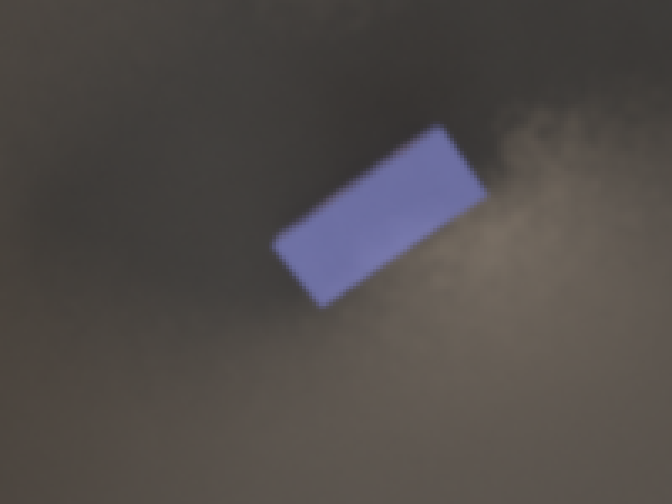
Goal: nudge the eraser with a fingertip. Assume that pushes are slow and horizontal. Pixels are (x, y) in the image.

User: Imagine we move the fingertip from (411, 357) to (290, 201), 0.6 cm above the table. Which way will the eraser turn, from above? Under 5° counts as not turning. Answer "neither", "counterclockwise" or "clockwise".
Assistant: clockwise

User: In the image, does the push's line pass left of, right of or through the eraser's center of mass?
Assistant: Left of it

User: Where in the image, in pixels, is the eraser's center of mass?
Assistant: (379, 214)
